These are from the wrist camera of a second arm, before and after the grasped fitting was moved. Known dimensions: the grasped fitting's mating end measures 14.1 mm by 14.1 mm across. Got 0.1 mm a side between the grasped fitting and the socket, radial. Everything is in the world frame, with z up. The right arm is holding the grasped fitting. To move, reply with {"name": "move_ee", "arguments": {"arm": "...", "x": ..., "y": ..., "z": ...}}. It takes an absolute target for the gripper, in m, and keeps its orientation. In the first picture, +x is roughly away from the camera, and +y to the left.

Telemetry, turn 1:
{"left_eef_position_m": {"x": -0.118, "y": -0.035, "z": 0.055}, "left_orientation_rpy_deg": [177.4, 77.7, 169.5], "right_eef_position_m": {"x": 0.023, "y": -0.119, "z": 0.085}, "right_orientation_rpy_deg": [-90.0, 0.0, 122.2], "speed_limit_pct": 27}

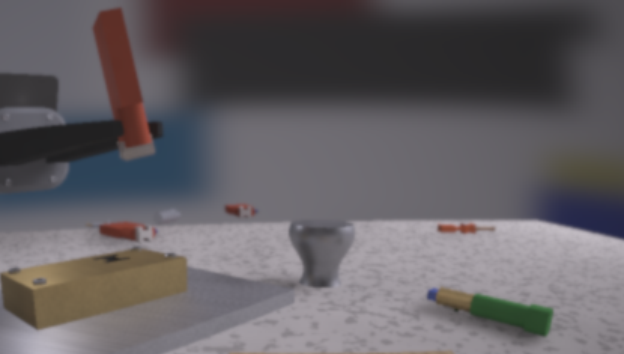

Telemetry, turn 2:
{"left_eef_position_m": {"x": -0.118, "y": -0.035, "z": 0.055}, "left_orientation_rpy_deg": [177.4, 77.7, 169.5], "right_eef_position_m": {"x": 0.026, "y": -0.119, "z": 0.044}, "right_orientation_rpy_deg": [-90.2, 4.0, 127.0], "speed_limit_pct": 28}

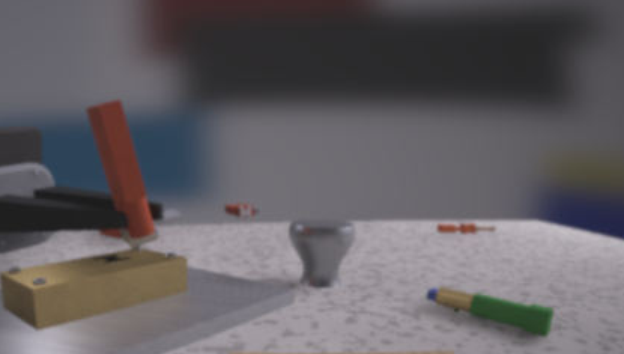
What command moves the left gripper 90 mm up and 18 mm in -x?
{"name": "move_ee", "arguments": {"arm": "left", "x": -0.136, "y": -0.035, "z": 0.145}}
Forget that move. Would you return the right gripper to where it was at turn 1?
{"name": "move_ee", "arguments": {"arm": "right", "x": 0.023, "y": -0.119, "z": 0.085}}
